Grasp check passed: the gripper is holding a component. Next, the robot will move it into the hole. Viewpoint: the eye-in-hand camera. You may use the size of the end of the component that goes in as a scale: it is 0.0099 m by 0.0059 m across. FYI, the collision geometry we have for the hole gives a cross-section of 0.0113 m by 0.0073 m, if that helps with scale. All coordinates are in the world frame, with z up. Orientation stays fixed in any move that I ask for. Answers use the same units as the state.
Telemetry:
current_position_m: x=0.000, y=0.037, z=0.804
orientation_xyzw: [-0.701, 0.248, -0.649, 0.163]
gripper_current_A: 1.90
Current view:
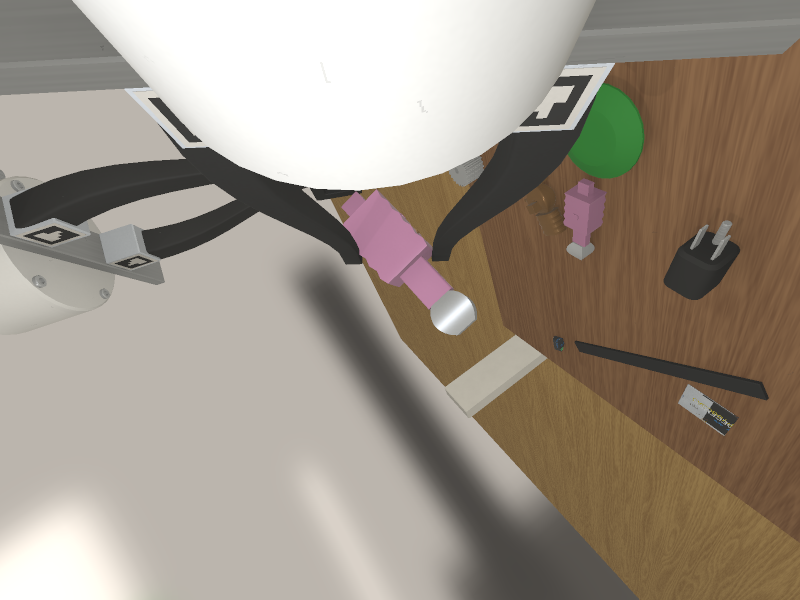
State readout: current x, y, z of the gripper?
x=0.000, y=0.037, z=0.804
